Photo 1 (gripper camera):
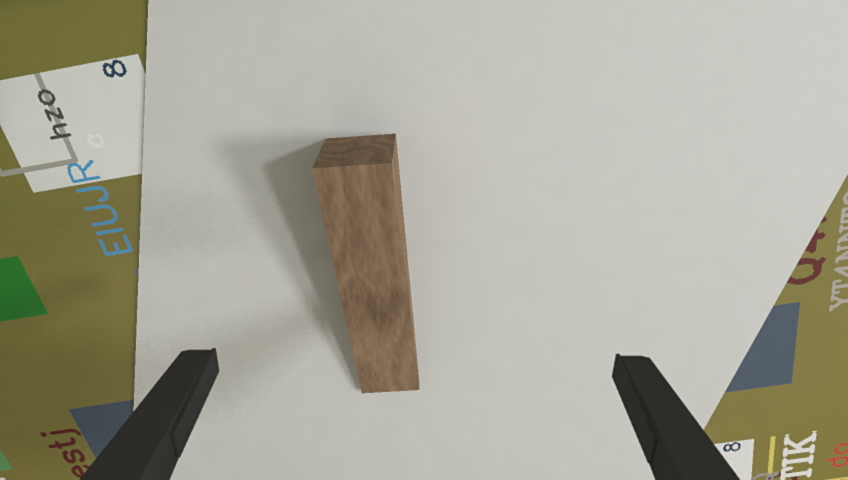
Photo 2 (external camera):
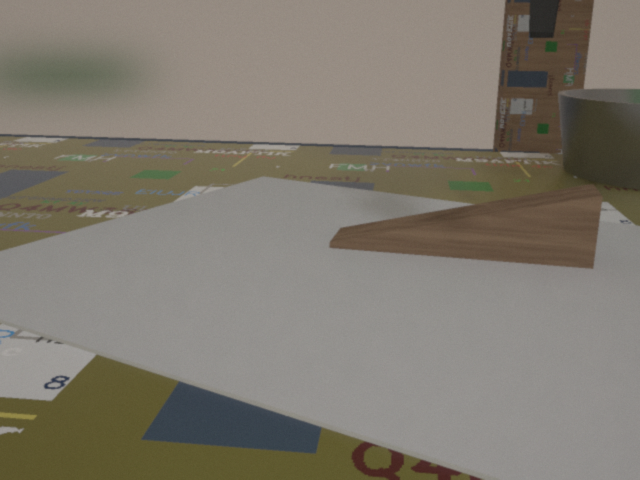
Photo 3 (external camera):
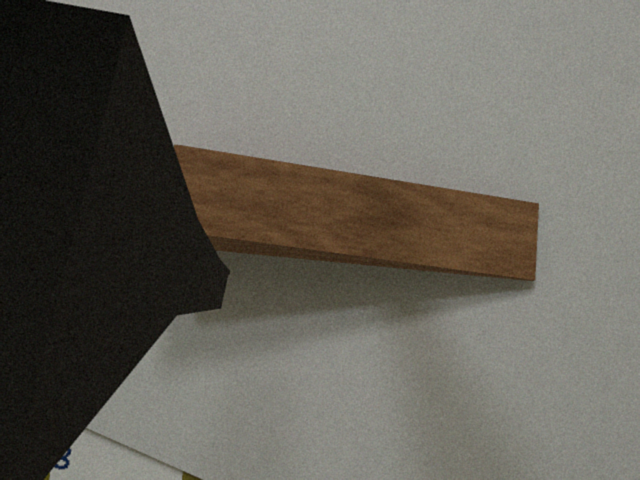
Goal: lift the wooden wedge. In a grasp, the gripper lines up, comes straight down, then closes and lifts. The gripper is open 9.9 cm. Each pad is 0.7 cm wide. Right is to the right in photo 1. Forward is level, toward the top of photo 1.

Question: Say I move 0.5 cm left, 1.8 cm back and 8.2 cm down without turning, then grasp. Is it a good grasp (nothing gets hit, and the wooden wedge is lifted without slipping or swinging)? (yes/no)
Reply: yes
